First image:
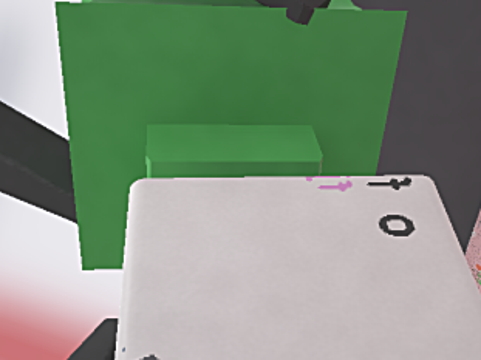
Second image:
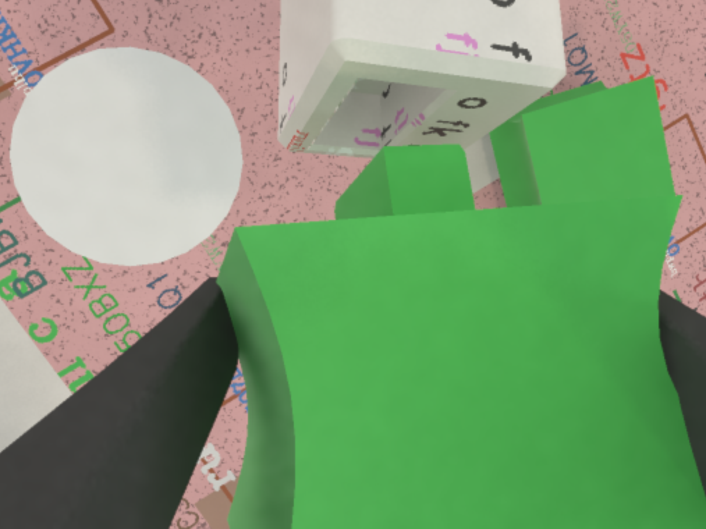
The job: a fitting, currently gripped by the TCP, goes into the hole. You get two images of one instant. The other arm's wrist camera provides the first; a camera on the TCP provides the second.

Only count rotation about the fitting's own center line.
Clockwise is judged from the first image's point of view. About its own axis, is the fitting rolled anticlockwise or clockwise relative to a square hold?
Anticlockwise
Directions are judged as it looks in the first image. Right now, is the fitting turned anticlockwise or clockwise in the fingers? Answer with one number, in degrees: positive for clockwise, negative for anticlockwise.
-17
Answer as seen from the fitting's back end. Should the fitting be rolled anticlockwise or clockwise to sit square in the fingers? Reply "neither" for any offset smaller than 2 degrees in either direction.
Anticlockwise
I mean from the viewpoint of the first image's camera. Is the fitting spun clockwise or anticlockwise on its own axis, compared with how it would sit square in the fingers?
Anticlockwise
